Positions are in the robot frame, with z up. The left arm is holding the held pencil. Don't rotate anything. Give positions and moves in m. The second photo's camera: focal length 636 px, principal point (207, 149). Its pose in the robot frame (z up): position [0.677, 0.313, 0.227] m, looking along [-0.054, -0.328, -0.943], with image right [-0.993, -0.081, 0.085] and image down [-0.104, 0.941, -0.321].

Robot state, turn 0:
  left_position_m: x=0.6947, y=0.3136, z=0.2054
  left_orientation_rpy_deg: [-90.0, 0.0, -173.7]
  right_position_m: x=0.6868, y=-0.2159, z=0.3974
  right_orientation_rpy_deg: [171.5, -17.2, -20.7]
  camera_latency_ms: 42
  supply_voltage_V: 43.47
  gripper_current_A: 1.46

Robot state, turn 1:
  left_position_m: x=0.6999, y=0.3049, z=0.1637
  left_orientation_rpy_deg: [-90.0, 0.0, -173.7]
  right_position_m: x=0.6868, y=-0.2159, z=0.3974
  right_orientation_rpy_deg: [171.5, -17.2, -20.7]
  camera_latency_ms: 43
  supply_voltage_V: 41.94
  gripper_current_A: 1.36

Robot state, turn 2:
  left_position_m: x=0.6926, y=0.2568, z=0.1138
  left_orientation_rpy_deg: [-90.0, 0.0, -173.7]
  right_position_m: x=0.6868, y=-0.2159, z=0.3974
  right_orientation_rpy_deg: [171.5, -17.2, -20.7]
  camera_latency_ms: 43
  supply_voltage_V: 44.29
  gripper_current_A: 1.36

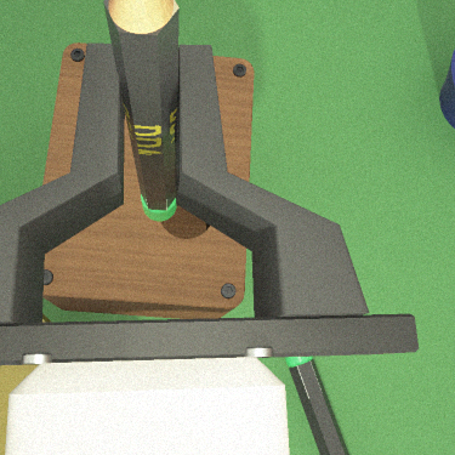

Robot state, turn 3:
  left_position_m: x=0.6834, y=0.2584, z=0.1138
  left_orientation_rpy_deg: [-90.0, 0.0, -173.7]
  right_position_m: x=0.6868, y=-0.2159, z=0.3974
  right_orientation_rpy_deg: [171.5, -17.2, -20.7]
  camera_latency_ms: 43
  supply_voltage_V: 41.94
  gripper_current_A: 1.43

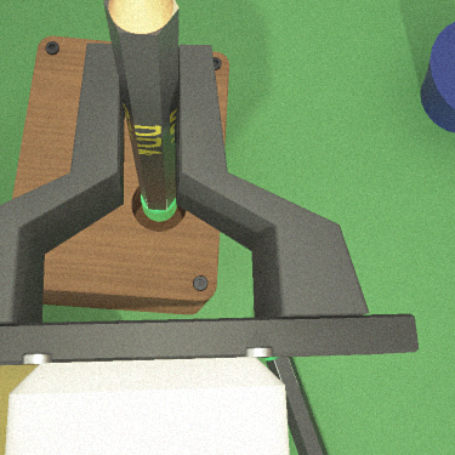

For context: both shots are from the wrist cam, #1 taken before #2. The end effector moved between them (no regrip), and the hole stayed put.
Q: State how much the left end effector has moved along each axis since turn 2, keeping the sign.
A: x=-0.0092, y=0.0016, z=0.0000
